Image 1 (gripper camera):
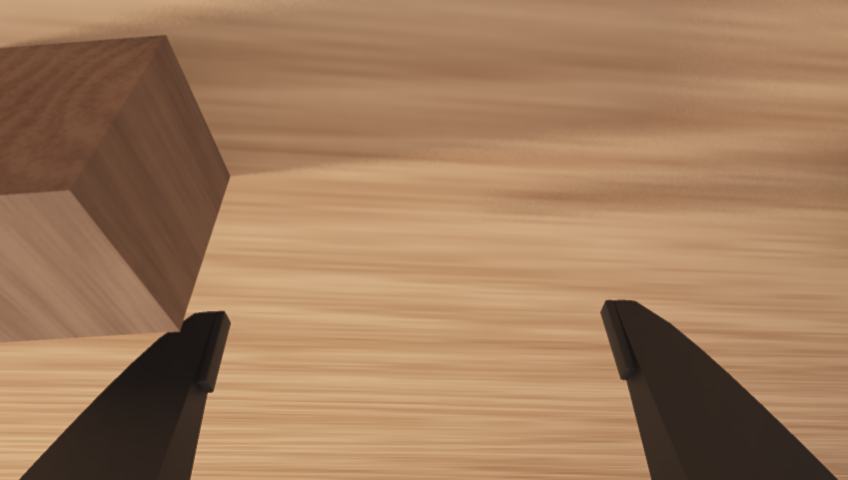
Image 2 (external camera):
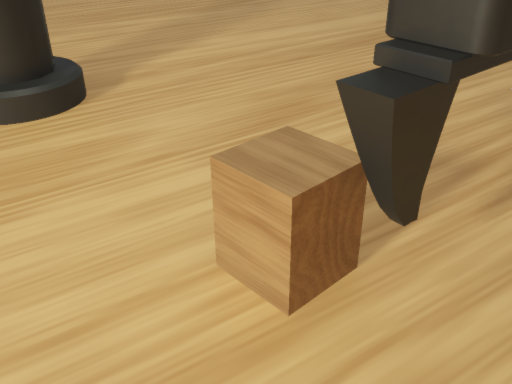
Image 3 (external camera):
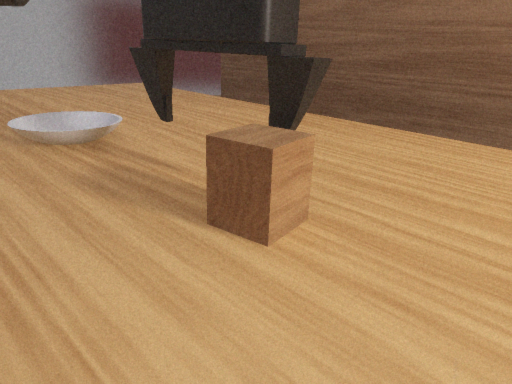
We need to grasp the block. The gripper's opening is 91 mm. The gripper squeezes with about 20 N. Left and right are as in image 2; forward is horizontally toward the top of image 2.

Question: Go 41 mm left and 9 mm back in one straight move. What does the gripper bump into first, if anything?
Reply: The block
